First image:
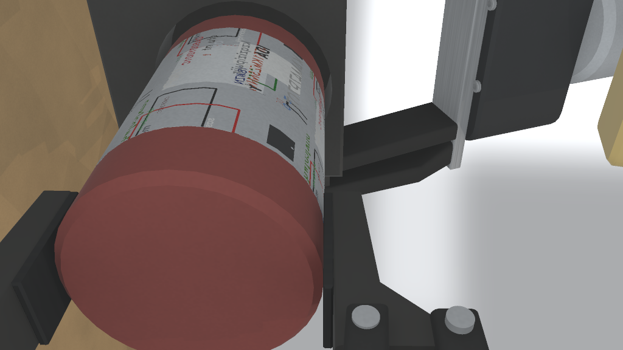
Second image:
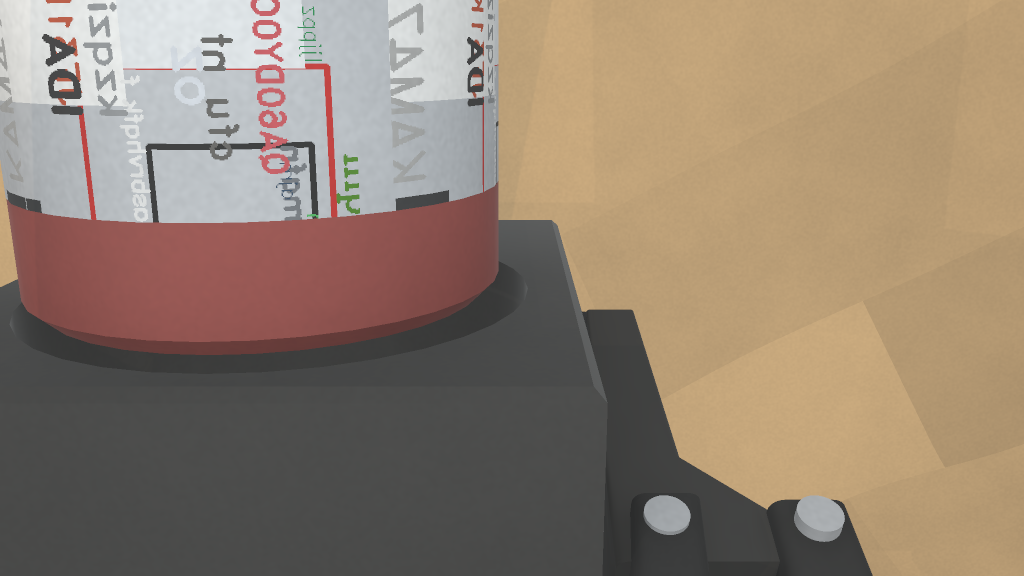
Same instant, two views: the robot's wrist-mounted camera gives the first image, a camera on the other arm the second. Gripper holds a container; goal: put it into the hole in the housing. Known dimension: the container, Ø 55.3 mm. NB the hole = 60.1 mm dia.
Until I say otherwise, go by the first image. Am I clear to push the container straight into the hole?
Yes. It's lined up and straight, so push it straight in.

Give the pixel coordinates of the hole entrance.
[243, 89]

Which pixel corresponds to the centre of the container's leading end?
[243, 93]

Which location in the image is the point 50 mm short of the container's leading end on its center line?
[219, 178]

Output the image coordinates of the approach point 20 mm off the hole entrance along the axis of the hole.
[235, 118]

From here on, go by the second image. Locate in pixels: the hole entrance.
[285, 288]

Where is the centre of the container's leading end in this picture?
[275, 286]

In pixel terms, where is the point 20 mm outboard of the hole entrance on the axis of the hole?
[274, 124]

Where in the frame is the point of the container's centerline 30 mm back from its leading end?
[258, 35]

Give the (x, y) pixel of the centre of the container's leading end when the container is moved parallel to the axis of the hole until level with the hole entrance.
[275, 287]

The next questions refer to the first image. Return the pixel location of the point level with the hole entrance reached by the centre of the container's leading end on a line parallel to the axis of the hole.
[243, 93]

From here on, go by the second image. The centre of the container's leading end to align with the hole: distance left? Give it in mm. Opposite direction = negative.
-1.2

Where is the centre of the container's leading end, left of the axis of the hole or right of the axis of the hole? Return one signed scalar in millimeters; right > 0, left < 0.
-1.2
